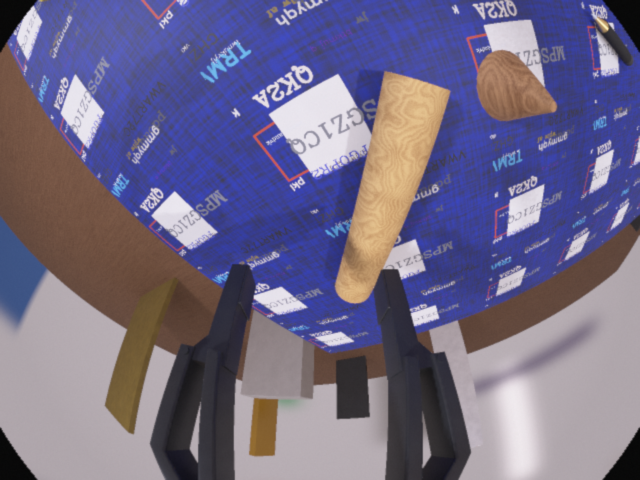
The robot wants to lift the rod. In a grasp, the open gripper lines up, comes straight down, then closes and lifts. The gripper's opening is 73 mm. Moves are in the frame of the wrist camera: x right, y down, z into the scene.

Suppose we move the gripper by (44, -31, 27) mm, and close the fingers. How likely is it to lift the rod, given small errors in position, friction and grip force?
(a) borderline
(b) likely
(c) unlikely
c

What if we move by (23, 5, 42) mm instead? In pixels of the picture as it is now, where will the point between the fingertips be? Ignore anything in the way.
(346, 276)

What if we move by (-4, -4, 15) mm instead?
(308, 268)
